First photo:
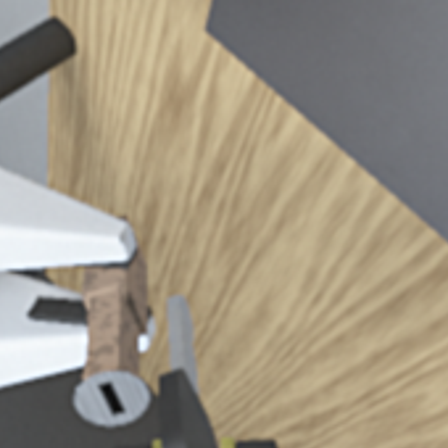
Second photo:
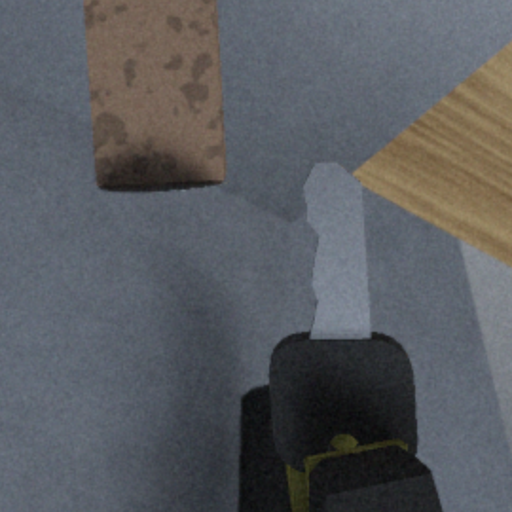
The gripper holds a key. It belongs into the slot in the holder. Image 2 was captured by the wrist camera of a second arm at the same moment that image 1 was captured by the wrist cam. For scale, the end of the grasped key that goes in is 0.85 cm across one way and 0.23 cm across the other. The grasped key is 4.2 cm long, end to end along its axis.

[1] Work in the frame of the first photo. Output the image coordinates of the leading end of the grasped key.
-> x=180, y=303
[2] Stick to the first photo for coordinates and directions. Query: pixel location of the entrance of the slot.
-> x=112, y=398
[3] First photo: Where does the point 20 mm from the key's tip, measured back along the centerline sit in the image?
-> x=186, y=382
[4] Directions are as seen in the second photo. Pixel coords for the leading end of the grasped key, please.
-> x=325, y=161
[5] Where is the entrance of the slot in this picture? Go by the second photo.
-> x=163, y=182
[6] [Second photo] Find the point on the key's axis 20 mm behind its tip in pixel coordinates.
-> x=335, y=311
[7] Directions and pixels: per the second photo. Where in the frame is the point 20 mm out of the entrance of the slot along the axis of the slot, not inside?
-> x=175, y=363
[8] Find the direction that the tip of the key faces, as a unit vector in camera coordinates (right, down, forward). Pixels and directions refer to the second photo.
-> [-0.09, -0.99, -0.09]
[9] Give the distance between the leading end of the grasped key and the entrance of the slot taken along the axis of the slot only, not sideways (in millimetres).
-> 0.8
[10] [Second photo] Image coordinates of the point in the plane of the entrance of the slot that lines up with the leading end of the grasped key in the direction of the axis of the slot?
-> x=325, y=155
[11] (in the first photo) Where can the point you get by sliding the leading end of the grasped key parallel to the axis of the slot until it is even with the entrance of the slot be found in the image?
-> x=180, y=300
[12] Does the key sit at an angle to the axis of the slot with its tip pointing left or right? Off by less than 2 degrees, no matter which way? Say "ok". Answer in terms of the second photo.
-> ok
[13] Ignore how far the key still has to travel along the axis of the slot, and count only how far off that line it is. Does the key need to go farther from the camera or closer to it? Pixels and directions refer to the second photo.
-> Closer to the camera, by 19.8 mm.
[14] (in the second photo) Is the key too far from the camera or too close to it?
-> Too far from the camera, by 19.8 mm.
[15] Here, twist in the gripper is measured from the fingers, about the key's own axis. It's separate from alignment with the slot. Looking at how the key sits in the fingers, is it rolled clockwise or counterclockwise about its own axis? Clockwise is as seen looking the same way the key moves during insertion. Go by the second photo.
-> counterclockwise
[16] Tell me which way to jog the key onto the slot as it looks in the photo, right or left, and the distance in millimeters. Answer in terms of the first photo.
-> Left, 13.2 millimeters
